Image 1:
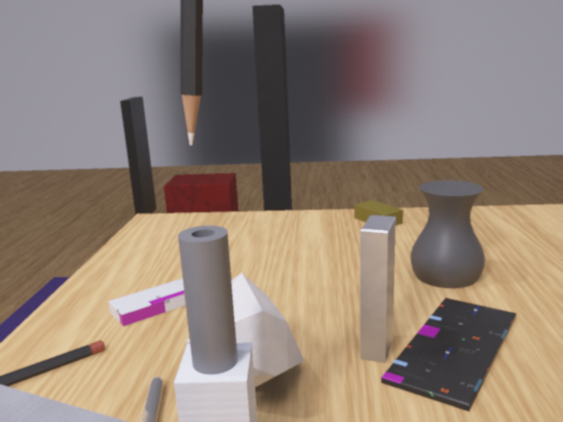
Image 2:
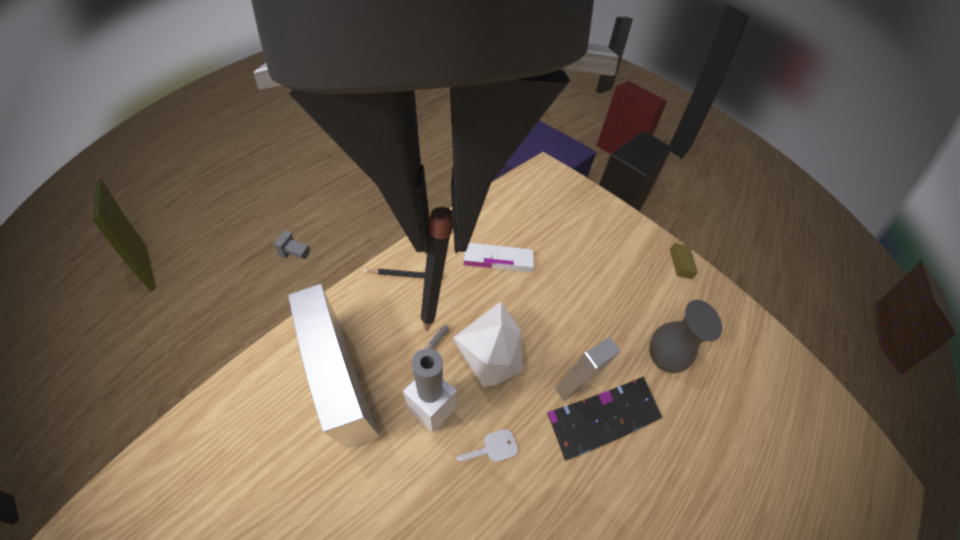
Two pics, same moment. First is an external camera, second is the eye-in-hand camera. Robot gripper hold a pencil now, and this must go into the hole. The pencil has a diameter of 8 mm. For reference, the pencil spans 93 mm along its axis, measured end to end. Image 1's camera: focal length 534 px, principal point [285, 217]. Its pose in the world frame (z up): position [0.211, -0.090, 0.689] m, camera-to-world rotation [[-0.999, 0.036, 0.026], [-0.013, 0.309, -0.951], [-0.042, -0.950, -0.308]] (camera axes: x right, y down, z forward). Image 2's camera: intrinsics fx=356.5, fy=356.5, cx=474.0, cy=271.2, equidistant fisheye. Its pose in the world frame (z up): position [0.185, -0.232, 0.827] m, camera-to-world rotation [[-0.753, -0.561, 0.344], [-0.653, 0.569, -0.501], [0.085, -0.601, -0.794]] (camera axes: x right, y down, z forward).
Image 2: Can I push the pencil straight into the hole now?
No. Tilt the pencil's rear end 5° left and 3° away from the camera, pivoting on its lower end. Move the pencil 1 mm left and 3 mm towards the camera. Then slide it straight in.
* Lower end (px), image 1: [191, 145]
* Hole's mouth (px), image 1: [202, 233]
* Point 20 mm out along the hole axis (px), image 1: [198, 184]
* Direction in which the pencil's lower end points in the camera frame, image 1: [-0.06, 0.96, 0.29]
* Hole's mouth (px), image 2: [427, 362]
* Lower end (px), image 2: [426, 332]
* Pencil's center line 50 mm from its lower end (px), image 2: [432, 284]
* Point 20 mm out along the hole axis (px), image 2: [426, 349]
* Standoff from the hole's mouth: 35 mm
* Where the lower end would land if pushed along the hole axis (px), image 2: [428, 358]
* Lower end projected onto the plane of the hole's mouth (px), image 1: [199, 231]
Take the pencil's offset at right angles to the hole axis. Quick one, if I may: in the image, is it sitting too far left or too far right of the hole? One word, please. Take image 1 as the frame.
left
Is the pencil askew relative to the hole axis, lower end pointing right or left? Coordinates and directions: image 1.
Left
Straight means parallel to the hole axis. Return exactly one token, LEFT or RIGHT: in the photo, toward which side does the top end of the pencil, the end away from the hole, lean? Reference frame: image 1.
RIGHT
